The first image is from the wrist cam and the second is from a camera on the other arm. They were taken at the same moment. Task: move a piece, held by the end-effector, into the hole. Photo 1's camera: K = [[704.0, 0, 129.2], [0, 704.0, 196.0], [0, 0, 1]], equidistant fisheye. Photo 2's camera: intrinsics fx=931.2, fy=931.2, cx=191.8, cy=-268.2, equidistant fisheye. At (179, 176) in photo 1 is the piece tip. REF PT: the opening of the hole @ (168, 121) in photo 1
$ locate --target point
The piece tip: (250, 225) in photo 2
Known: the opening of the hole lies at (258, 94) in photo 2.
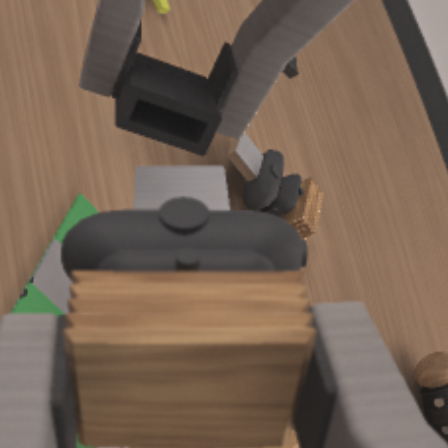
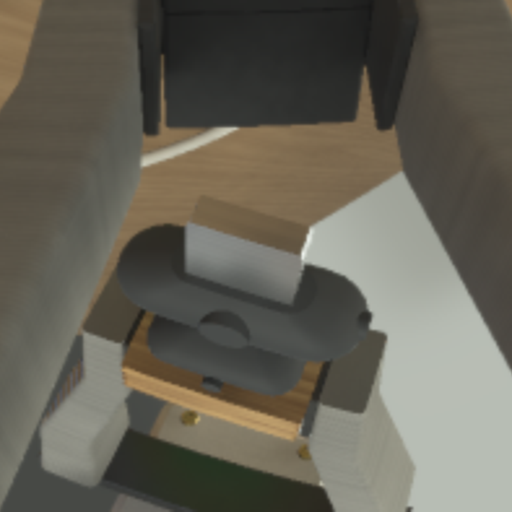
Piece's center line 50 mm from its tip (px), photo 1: (186, 369)
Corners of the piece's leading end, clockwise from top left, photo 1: (138, 165), (221, 165), (220, 186), (138, 186)
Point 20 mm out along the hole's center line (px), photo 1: (176, 158)
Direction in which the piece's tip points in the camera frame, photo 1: [0.03, -0.60, 0.80]
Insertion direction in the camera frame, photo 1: [-0.03, -0.49, 0.87]
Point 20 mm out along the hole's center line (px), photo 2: (252, 192)
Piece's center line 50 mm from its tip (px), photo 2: (233, 346)
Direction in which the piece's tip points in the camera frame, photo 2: [0.01, -0.86, -0.51]
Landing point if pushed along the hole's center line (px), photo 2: (258, 94)
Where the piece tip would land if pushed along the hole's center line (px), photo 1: (168, 121)
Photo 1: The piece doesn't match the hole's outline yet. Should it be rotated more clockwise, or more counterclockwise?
It should be rotated more clockwise.
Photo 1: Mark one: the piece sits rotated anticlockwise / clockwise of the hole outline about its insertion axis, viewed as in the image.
anticlockwise
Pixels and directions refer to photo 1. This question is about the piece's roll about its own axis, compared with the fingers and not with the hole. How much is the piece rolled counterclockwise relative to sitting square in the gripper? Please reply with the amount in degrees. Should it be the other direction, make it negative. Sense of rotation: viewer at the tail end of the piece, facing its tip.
0
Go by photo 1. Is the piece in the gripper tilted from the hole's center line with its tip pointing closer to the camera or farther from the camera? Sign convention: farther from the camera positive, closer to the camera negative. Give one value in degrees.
-6
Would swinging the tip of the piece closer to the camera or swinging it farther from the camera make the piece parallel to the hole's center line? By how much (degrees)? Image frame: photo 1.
Farther, 6 deg
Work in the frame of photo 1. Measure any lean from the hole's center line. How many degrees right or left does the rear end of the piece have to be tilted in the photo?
5° right.
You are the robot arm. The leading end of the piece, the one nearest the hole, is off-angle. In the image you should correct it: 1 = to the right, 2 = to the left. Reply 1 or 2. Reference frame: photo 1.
2
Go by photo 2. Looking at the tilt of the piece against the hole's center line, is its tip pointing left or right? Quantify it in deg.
Right, 2 deg
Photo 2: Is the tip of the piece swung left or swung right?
It's swung right.
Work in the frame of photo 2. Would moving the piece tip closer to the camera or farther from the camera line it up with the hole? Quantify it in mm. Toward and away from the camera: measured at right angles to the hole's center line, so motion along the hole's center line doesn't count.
0.0 mm
